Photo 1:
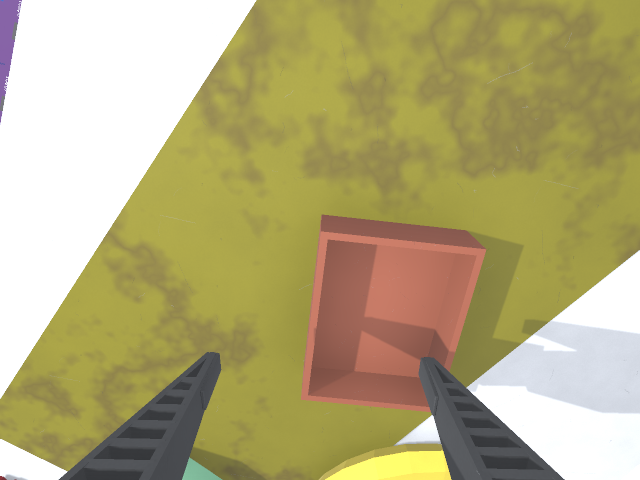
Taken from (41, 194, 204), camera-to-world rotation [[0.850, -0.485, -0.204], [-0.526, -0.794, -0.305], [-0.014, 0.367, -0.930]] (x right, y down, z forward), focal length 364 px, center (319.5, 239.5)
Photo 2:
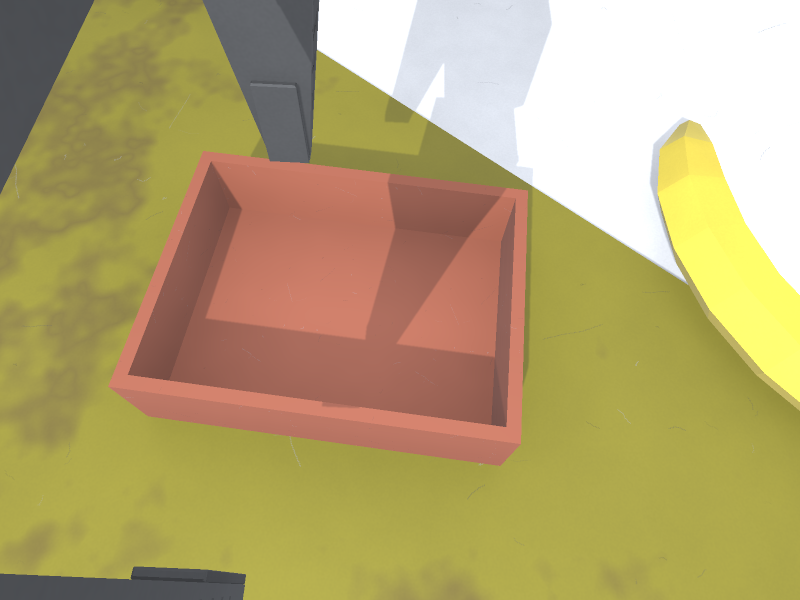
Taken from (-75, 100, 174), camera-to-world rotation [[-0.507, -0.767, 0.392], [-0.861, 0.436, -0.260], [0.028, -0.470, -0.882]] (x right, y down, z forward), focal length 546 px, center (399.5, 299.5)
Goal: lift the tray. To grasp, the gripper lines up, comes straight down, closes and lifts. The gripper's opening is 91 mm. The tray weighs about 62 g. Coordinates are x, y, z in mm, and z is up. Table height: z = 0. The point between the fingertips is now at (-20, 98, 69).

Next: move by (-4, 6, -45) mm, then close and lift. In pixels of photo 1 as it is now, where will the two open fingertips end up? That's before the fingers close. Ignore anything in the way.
(230, 303) and (389, 307)

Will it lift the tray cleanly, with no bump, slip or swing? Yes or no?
Yes

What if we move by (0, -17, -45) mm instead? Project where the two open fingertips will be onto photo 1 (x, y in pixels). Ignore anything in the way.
(258, 329) and (413, 333)

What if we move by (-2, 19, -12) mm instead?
(199, 317) and (392, 321)
